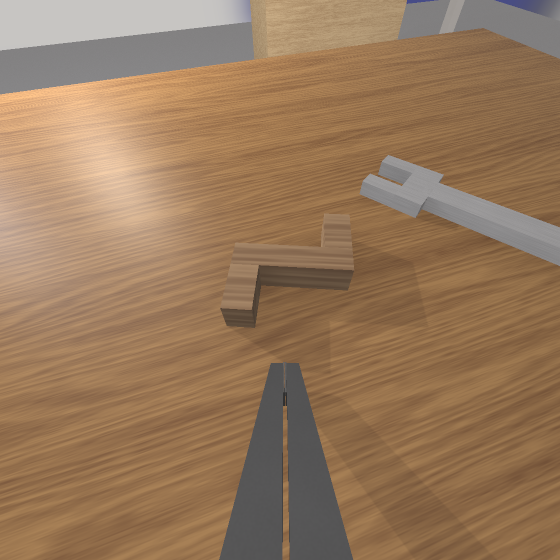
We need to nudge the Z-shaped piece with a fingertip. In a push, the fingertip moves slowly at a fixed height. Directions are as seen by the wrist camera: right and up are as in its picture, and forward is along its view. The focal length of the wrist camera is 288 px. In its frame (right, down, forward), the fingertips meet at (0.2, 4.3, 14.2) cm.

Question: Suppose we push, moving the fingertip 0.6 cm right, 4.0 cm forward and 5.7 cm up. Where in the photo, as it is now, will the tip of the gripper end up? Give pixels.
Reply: (292, 258)

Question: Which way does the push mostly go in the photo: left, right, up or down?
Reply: up

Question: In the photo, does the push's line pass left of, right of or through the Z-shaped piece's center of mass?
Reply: Through it

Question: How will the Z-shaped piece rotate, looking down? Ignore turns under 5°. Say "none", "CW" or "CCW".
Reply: none
